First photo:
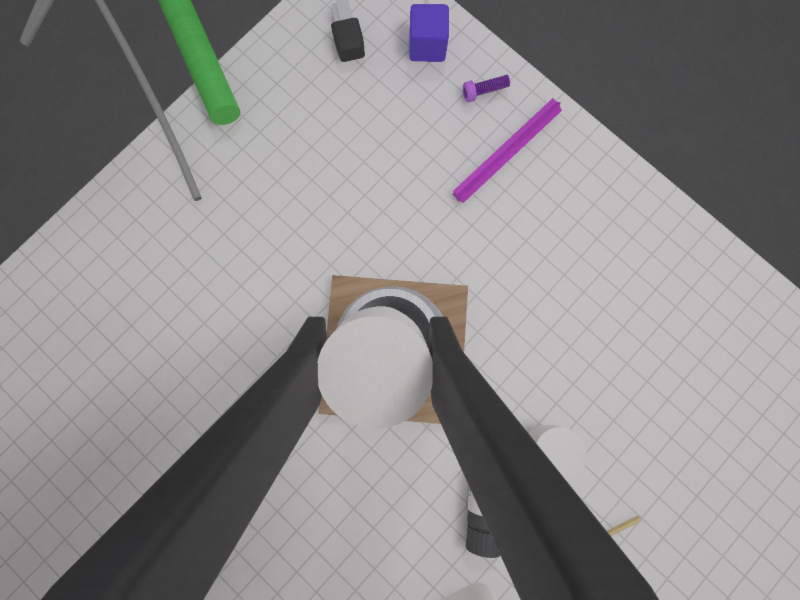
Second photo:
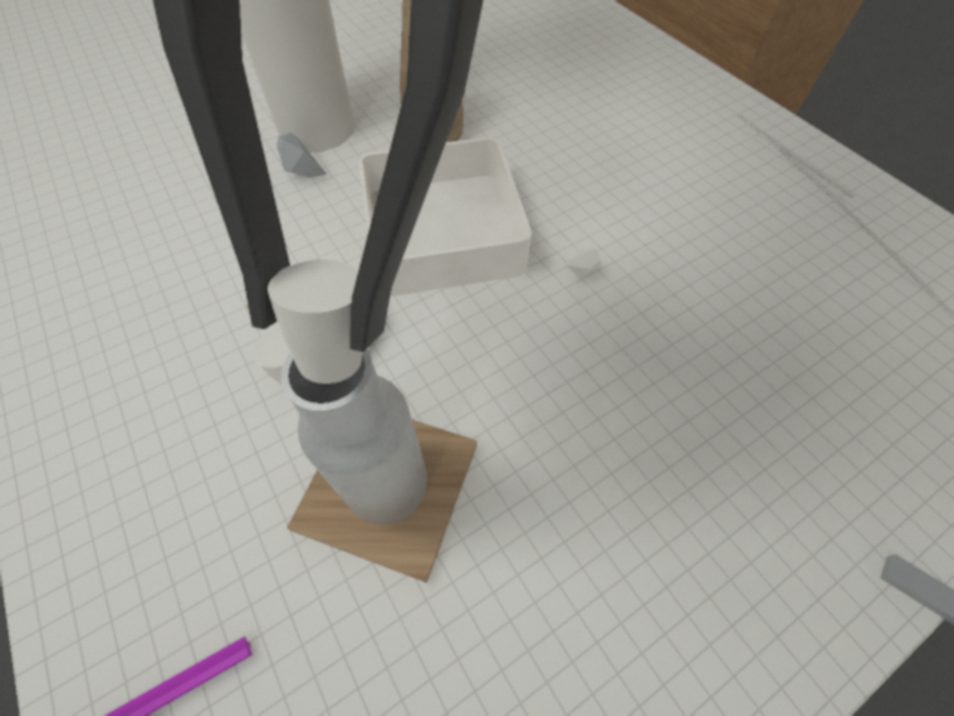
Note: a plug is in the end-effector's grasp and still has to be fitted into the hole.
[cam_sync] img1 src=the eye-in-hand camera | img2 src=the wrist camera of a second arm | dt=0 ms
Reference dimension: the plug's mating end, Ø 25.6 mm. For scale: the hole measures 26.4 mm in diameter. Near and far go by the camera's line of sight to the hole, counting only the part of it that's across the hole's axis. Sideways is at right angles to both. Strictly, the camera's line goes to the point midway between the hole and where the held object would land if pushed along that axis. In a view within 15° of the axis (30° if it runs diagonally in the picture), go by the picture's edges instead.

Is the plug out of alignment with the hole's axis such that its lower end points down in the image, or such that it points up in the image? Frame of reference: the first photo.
Up

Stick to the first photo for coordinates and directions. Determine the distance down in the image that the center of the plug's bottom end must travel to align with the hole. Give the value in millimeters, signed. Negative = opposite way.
-1

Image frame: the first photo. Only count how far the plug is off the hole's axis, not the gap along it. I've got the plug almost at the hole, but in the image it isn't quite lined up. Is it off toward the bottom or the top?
bottom

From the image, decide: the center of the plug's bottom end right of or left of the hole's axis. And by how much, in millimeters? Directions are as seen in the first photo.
Left, 2 mm
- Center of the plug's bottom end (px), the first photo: (381, 339)
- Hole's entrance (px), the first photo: (389, 338)
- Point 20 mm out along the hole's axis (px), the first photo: (388, 334)
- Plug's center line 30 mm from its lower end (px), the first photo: (375, 372)
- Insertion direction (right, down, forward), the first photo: [0.00, 0.13, 0.99]
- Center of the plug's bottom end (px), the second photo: (330, 361)
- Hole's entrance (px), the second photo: (326, 369)
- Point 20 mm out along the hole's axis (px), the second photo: (310, 337)
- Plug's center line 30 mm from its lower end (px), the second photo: (318, 287)
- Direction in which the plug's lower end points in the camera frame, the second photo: [-0.08, 0.73, 0.68]
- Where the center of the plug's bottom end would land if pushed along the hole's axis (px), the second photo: (334, 369)
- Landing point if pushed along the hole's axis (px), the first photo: (382, 340)
